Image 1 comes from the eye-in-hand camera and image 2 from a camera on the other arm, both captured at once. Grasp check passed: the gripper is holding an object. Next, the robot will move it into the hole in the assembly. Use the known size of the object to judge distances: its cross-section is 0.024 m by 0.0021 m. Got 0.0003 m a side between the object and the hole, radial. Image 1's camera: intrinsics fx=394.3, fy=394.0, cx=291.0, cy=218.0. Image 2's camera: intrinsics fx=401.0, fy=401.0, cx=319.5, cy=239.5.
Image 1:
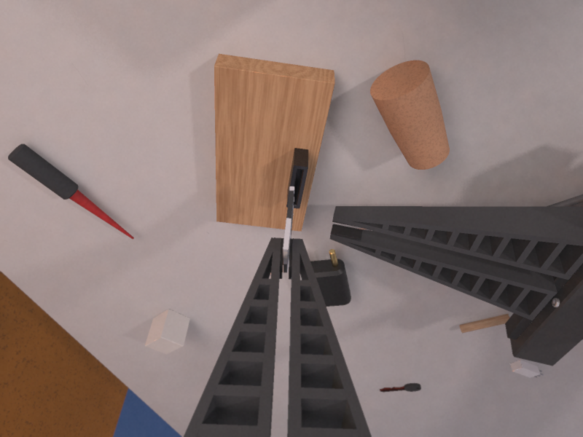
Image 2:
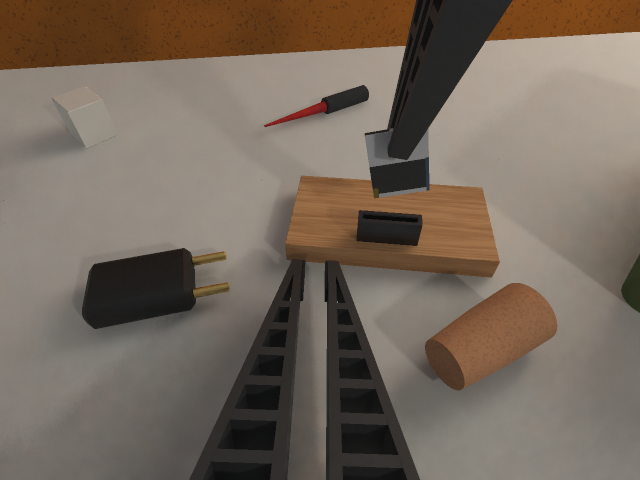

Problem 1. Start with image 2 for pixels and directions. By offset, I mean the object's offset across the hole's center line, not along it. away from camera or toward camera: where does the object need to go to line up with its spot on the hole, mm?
toward camera, 3 mm

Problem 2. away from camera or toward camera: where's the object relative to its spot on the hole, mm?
away from camera, 3 mm

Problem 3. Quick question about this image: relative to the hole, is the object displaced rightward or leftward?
It's displaced rightward.

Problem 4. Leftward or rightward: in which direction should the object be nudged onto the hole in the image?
Leftward

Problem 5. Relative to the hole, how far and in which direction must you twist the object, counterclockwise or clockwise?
Twist it 5.5° clockwise.

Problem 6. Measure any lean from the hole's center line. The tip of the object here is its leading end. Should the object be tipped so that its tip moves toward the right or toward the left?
Its tip should move toward the left.

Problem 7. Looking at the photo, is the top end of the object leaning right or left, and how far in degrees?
Left, 11.7°

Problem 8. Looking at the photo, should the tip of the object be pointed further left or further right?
It should be pointed further left.
